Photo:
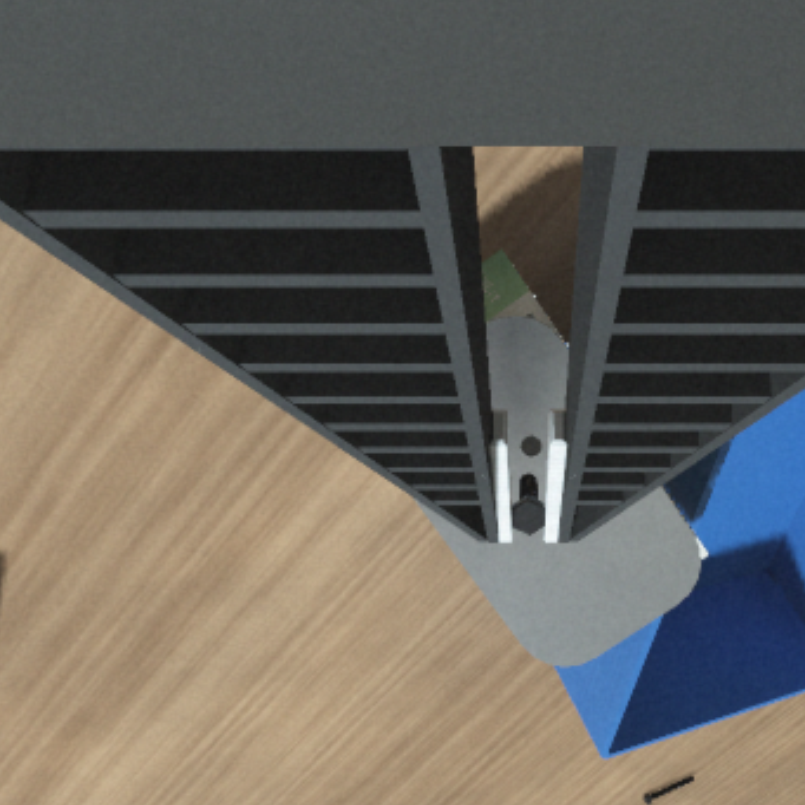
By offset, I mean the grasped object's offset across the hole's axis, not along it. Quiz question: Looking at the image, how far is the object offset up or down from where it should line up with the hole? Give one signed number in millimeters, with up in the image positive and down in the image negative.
-1 mm
